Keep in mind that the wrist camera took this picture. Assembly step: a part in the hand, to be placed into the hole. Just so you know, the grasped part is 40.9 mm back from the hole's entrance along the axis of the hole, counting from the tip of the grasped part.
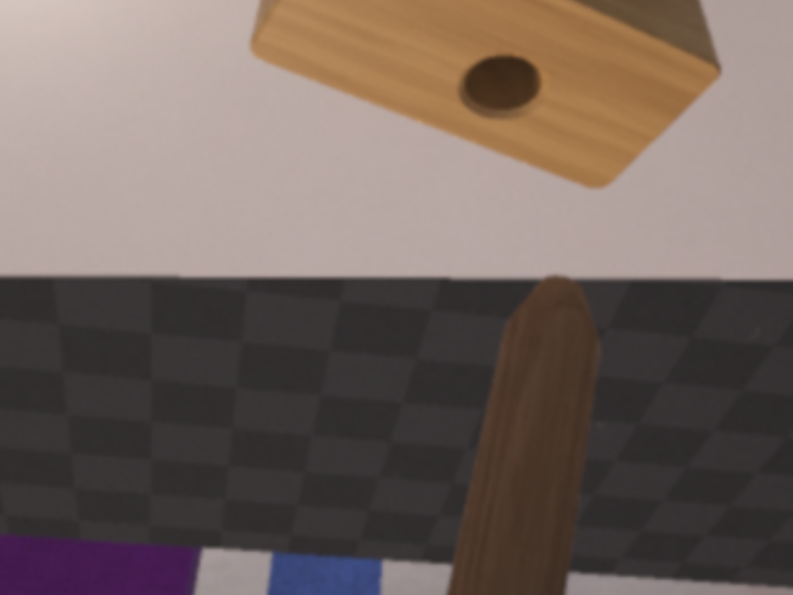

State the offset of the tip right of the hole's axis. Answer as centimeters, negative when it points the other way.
0.6
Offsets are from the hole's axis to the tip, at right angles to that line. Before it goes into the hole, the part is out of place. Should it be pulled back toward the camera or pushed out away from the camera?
Pushed out
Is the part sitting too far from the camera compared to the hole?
No
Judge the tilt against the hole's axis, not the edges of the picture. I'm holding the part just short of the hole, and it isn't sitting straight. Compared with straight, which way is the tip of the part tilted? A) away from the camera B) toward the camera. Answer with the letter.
B
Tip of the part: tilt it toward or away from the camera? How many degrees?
Away, 3°
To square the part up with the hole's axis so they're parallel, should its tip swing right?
no
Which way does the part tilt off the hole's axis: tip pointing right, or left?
right
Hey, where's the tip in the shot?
[561, 286]
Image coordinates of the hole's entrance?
[503, 88]
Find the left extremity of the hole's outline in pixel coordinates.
[464, 91]
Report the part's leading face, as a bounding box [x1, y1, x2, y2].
[541, 275, 582, 298]
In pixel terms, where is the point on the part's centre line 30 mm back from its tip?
[520, 511]
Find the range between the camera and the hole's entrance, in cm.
17.0 cm
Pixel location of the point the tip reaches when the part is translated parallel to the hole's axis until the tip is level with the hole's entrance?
[540, 80]
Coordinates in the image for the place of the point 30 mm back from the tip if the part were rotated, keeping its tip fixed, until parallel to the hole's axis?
[585, 511]
